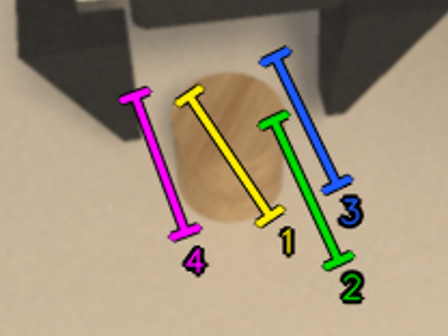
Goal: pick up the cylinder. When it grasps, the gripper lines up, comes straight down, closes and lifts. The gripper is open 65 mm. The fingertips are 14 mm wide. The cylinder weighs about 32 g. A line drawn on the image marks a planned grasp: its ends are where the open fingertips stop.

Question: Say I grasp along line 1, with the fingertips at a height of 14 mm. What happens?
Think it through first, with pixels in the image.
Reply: Open fingertips: [189, 95] and [270, 216]
Way in: clear.
The fingers overlap it by 26 mm from their tips.
Width at the pads: 41 mm
Once gripped, the pads press on it head-on.
Weight: about 32 g
Center of mass: [229, 148], 0 mm horizontally from the middle of where it's gripped
The pads can hold that.
Answer: It's held firmly, and lifts cleanly.
